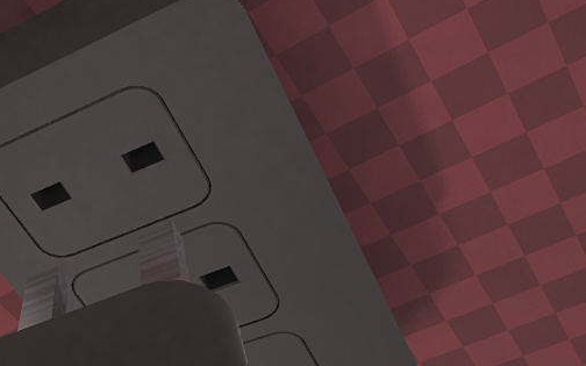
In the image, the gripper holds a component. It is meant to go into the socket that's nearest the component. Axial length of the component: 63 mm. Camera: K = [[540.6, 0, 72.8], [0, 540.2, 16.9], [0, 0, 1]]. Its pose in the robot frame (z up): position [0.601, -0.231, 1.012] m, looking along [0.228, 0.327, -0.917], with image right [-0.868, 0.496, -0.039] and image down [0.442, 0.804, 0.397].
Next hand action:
Tilt the component's back end 3° away from the camera, pivoting on its leading end. Move the component 1 mm left and 1 mm away from the camera. Then guide it straight in.

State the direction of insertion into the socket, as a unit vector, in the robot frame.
[0.00, 0.00, -1.00]

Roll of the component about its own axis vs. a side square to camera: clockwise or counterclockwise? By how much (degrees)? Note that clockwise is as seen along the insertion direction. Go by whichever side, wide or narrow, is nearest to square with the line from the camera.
Counterclockwise, 29°

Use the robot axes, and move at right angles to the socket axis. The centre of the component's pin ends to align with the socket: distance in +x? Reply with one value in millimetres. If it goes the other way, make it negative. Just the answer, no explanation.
1

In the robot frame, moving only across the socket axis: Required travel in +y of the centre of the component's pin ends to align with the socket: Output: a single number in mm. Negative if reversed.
0
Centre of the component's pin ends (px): x=102, y=256
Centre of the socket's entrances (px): x=95, y=178
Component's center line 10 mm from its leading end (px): x=101, y=305
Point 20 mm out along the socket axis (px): x=95, y=254
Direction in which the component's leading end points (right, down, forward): [0.07, -0.35, 0.93]
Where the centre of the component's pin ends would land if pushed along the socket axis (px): x=101, y=176
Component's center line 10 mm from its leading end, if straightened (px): x=103, y=307
